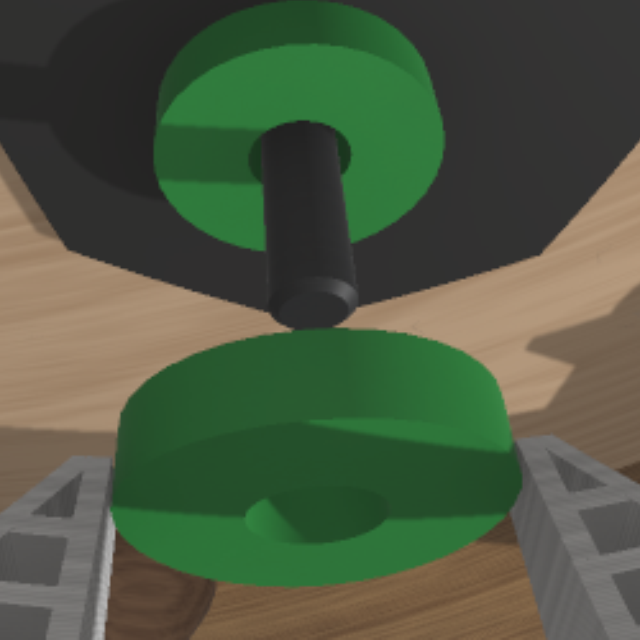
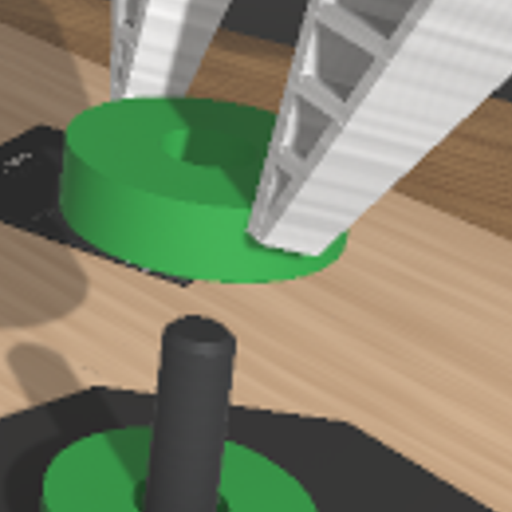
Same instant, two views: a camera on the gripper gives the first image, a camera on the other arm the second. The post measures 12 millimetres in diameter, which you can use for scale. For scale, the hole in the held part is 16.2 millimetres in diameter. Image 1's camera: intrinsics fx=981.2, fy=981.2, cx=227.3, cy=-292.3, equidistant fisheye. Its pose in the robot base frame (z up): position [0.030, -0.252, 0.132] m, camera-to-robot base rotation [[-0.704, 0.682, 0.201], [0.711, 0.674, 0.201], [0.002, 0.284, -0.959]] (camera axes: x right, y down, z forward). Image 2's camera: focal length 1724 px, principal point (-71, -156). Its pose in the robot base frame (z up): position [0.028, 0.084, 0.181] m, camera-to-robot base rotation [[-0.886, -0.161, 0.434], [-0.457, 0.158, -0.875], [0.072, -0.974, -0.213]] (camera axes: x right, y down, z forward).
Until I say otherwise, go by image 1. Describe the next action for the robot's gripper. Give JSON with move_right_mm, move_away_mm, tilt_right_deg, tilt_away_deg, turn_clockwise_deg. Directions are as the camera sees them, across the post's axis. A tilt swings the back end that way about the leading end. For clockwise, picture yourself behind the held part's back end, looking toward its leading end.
{"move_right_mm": 1.5, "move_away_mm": -1.2, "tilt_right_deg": 0, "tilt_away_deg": 0, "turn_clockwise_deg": 0}

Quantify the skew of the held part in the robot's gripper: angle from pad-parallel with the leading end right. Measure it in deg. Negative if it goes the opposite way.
0
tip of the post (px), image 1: (314, 312)
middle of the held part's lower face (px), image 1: (311, 433)
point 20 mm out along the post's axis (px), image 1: (325, 435)
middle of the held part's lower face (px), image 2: (201, 218)
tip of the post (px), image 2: (200, 329)
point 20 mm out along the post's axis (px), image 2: (213, 214)
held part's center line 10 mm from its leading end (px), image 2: (208, 159)
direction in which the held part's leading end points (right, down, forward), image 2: [-0.07, 0.97, 0.21]
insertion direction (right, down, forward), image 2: [-0.07, 0.97, 0.21]
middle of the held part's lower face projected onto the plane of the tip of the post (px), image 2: (189, 325)
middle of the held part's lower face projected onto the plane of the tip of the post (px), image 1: (303, 318)
